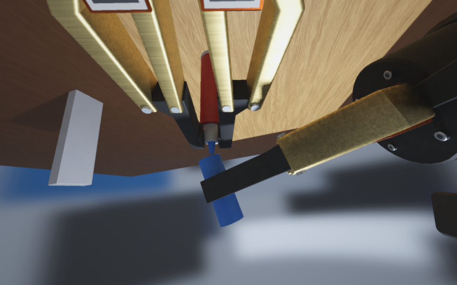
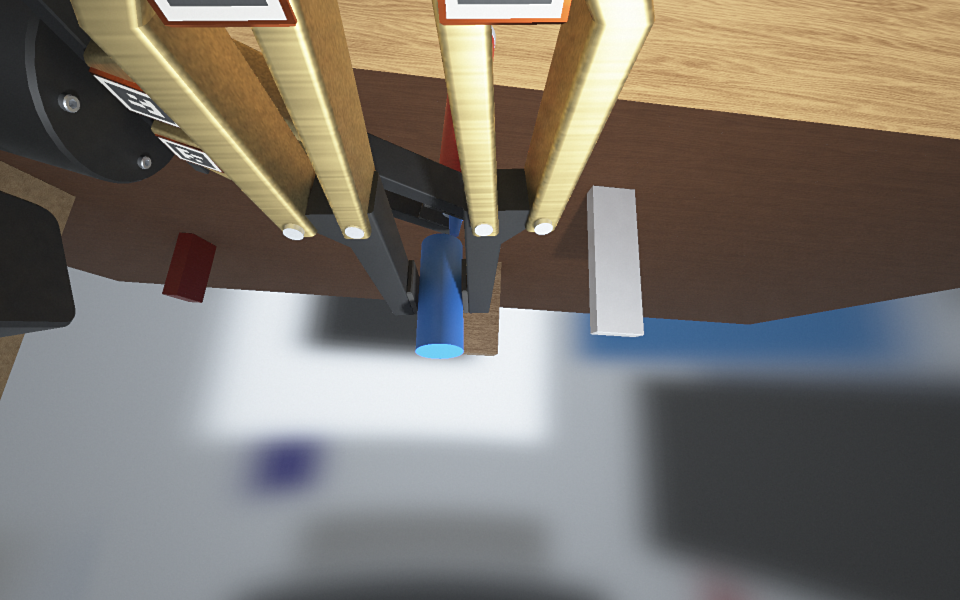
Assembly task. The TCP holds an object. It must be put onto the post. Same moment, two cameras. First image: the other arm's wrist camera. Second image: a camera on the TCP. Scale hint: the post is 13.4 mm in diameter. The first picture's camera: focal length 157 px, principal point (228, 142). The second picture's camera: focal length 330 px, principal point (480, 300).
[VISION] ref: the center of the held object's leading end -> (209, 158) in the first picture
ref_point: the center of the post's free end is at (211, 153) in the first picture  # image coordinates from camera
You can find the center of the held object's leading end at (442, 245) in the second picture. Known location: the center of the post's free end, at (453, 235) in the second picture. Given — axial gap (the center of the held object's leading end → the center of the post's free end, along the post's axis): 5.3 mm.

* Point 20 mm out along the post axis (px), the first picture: (212, 178)
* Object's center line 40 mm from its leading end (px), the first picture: (227, 209)
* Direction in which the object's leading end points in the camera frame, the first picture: [-0.37, -0.89, 0.29]
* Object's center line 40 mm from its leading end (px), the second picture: (440, 330)
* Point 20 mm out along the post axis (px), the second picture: (449, 279)
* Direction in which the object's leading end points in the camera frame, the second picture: [-0.03, -0.89, 0.45]
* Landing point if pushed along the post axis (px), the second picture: (443, 234)
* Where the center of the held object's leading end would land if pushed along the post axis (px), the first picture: (209, 152)
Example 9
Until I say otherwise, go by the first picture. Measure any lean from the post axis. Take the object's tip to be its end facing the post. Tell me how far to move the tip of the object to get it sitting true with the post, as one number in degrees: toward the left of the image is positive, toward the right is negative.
-19°
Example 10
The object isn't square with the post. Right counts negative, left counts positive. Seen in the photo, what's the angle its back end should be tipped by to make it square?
19°
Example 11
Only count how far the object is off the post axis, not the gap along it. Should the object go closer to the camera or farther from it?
Farther
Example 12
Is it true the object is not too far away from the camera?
Yes
